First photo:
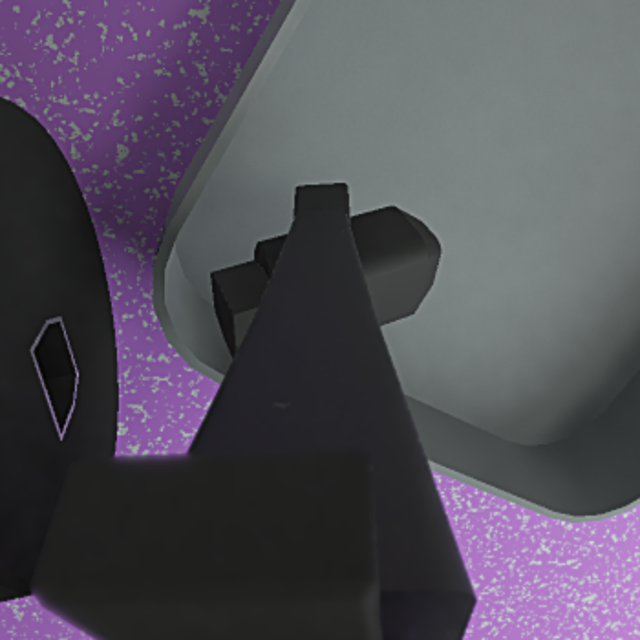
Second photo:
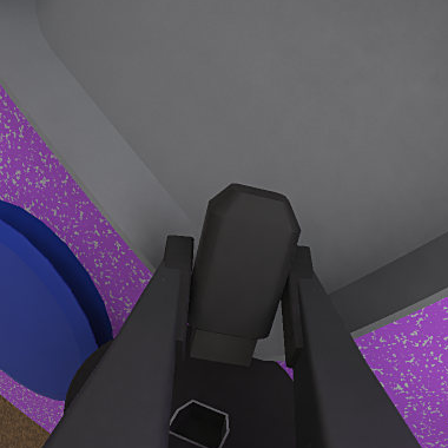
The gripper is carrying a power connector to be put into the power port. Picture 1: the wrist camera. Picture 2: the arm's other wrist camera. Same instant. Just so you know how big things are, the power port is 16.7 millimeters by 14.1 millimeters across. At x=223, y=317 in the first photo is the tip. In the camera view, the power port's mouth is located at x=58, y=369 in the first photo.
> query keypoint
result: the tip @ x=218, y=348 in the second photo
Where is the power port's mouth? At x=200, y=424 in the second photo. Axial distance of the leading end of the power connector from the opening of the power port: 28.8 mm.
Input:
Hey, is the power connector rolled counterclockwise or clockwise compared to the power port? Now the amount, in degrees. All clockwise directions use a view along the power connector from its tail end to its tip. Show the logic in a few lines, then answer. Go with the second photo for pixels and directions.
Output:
Across its tip, its midline runs from x=189, y=344 to x=246, y=353
Matched to the power port, that would run from x=192, y=338 to x=245, y=359
So it's rolled about 22° counterclockwise
Final answer: 22° counterclockwise

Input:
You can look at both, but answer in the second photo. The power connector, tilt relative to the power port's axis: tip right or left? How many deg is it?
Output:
2° left

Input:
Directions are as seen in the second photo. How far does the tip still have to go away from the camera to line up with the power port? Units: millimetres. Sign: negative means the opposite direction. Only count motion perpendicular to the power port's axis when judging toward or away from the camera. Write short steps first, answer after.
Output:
The second photo: tip at x=218, y=348, power port at x=200, y=424
The first photo: tip at x=223, y=317, power port at x=58, y=369
Let g be the gap along the axis, d the offset away from the second photo's camera, and s the offset to the right in the second photo
s ≈ 0.5 mm
In the second photo it looks 21.9 mm out along the axis: 0.56 g + 0.83 d = 21.9
In the first photo it looks 29.0 mm out along the axis: 0.94 g + 0.24 d + 0.23 s = 29.0
Solving: g = 29.0 mm, d = 6.8 mm
Final answer: -6.8

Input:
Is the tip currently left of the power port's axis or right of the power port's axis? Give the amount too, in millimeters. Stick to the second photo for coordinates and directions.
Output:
0.5 mm right

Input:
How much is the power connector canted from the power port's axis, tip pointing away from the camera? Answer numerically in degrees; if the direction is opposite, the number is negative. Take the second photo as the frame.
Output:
-15

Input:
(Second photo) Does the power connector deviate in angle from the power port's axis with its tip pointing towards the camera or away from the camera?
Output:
towards

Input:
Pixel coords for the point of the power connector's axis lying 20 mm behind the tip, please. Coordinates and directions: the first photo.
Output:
x=317, y=287

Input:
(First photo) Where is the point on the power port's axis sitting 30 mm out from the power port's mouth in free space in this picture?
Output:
x=230, y=340

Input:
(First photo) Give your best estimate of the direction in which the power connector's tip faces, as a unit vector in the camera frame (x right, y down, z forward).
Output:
[-0.90, 0.25, -0.36]

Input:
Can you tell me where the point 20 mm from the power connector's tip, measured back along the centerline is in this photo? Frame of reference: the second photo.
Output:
x=235, y=286

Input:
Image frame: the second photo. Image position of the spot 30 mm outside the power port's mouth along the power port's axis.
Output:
x=213, y=363

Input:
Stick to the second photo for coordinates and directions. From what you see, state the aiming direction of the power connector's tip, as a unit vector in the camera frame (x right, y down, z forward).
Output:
[-0.24, 0.93, 0.30]

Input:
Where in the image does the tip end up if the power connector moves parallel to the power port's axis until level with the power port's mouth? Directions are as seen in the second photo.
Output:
x=205, y=407

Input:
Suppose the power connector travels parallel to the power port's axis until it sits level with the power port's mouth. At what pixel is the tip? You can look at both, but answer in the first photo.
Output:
x=66, y=343

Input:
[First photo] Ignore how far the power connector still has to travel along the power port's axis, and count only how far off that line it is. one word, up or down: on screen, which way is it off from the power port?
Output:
up

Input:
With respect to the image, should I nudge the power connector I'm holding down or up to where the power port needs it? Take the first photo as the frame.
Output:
down
